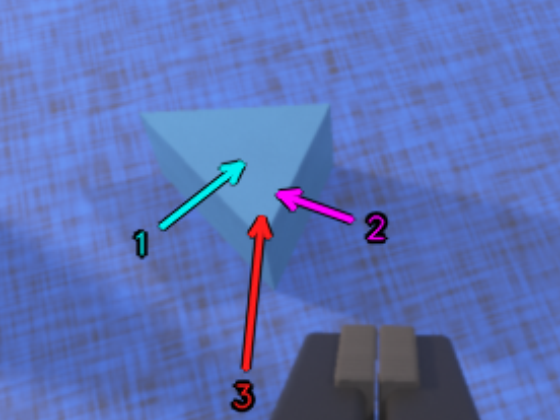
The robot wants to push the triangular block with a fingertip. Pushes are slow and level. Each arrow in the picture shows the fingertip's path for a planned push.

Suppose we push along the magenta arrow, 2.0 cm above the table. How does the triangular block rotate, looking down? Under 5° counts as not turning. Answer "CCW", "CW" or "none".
none
